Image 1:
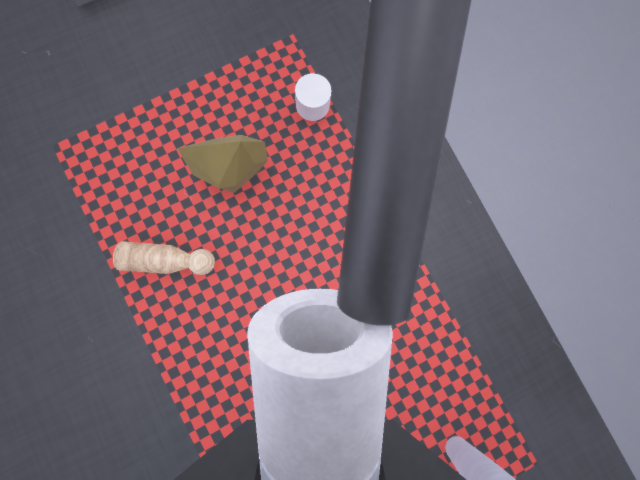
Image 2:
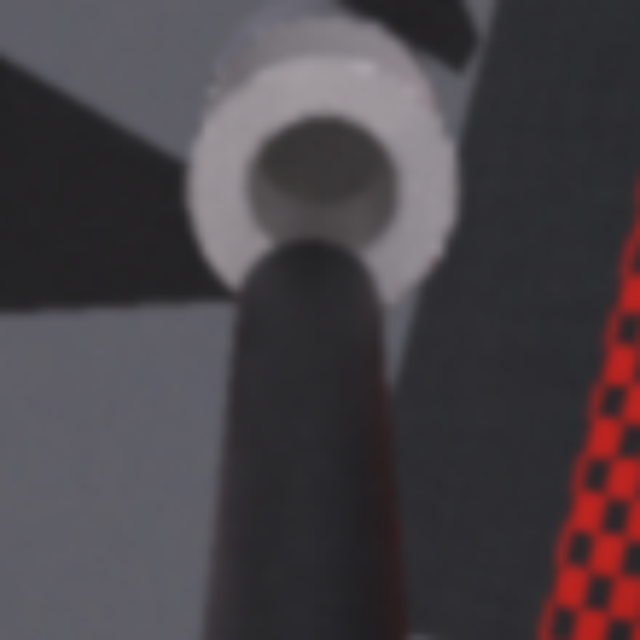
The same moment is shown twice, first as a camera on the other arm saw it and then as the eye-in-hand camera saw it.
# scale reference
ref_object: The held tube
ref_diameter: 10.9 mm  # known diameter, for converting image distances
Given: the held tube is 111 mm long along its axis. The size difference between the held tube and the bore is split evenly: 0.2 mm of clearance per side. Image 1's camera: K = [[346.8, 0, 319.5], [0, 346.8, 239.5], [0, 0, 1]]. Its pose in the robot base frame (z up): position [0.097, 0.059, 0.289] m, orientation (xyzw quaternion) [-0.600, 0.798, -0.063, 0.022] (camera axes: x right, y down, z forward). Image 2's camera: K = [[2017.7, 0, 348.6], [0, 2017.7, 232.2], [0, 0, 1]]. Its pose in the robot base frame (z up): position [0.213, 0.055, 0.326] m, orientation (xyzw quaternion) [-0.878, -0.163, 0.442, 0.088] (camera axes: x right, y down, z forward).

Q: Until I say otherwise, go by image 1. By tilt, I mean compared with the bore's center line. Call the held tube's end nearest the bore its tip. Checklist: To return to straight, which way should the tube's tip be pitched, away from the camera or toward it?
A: The tip should be pitched 3° away from the camera.
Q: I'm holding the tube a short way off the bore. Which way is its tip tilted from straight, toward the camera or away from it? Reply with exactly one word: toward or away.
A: toward
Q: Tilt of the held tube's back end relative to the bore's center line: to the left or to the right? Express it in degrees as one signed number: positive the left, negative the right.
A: -5
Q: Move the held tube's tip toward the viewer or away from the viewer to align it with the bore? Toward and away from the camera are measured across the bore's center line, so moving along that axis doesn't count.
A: Toward
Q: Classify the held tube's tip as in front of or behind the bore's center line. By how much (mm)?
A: Behind, 4 mm
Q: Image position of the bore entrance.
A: [320, 323]
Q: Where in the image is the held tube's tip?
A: [373, 304]
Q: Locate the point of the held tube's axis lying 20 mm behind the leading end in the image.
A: [393, 170]
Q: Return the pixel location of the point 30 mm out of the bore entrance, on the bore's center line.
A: [320, 90]
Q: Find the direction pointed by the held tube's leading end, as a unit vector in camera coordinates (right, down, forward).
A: [-0.08, 0.94, 0.33]
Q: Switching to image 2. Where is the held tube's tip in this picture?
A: [309, 306]
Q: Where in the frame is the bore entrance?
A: [323, 191]
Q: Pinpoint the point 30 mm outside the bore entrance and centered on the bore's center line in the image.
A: [328, 302]
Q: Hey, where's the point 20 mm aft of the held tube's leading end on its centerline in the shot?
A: [307, 418]
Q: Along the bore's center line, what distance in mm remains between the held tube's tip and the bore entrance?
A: 1 mm
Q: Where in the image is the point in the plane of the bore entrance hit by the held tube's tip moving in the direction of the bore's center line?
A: [309, 304]
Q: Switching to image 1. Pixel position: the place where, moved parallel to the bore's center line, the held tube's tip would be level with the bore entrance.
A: [372, 308]
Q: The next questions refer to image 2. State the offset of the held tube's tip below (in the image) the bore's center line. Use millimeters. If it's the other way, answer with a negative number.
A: 9
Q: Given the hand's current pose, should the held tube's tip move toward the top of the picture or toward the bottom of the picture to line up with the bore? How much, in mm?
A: Up, 9 mm
